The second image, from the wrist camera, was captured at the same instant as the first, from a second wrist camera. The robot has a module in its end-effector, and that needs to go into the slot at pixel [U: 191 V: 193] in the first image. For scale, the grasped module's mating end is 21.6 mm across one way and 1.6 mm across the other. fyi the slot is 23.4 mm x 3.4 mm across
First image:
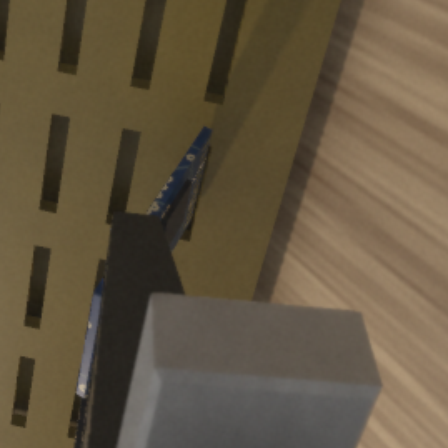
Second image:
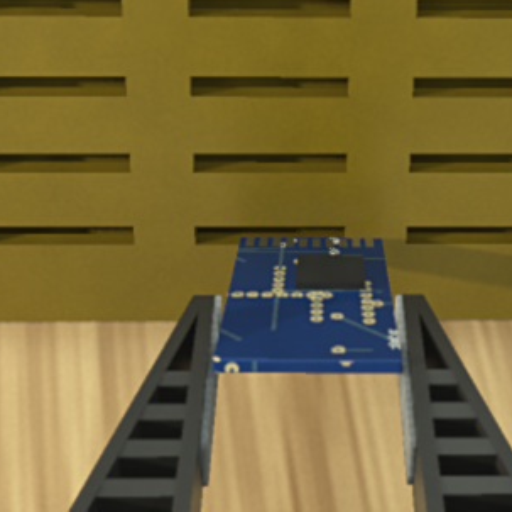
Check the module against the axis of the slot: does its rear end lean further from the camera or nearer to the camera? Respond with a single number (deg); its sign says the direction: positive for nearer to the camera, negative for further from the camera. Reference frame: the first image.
+1

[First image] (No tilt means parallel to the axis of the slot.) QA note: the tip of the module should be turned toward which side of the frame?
Left

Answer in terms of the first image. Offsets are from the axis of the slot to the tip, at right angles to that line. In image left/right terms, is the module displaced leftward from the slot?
No

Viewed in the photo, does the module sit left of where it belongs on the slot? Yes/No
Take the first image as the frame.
No

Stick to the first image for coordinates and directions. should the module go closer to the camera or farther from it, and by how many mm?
farther from the camera, 6.2 mm

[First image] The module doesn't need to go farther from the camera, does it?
Yes, it does.
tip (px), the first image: [197, 173]
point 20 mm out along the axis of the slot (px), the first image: [183, 282]
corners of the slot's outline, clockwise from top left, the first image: [193, 142], [212, 146], [189, 241], [172, 237]
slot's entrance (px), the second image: [270, 235]
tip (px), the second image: [311, 242]
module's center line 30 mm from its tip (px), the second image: [308, 328]
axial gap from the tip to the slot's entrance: 1.5 mm
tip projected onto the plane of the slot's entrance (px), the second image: [311, 235]
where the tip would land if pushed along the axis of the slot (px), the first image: [198, 167]
